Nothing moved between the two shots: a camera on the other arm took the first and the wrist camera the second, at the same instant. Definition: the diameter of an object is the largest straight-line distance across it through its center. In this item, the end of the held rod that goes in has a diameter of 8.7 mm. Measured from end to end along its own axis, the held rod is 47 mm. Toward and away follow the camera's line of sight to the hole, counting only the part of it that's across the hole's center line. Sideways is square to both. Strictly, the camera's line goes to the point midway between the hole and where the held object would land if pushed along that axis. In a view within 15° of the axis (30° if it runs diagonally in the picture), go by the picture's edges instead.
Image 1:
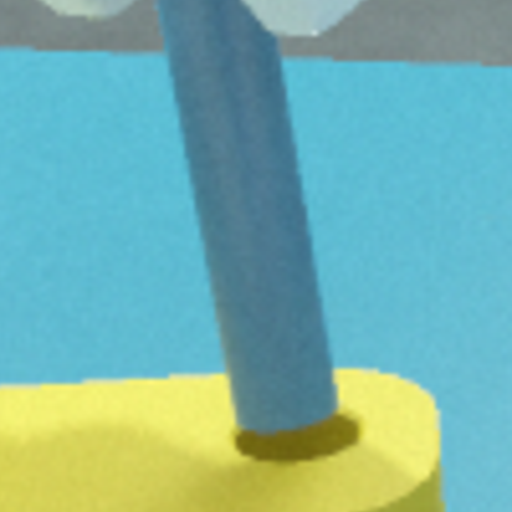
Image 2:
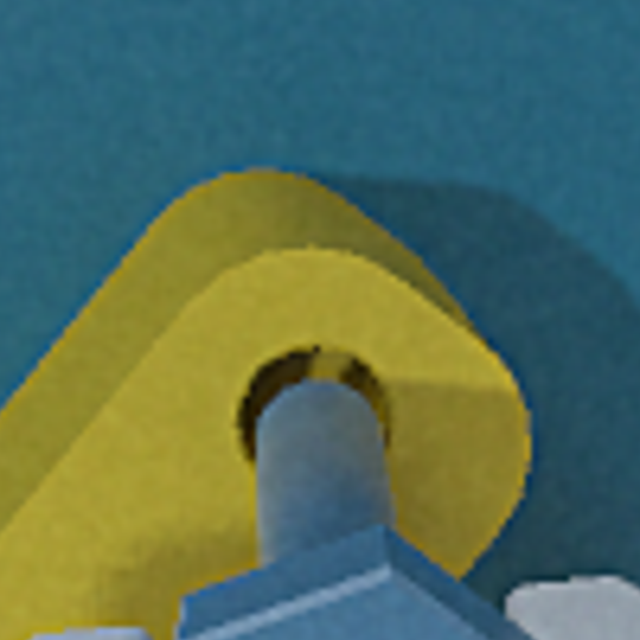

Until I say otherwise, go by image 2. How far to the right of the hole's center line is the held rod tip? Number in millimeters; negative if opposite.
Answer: -0.4

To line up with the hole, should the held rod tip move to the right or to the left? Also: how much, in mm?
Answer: Right, 0.4 mm

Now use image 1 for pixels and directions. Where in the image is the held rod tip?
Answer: [287, 411]

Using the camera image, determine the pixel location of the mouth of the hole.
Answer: [297, 431]

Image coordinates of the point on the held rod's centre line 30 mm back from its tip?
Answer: [222, 48]

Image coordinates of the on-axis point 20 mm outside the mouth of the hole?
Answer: [274, 201]

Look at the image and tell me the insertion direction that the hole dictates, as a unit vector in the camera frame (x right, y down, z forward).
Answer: [0.08, 0.87, 0.49]

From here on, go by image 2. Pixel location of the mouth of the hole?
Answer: [315, 419]

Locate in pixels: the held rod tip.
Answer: [318, 439]

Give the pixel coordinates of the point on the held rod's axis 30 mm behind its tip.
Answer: [336, 621]

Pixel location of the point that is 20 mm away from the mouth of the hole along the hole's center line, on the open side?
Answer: [364, 524]

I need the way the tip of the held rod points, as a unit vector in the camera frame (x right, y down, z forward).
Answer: [-0.09, -0.29, 0.95]

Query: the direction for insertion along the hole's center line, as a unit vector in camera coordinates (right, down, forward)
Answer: [-0.21, -0.28, 0.94]

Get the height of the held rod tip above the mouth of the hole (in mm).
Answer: 2.0 mm

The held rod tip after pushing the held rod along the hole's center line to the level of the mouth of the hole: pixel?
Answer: [314, 429]

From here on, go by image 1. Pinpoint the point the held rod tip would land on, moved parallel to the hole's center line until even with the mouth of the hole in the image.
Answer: [289, 434]
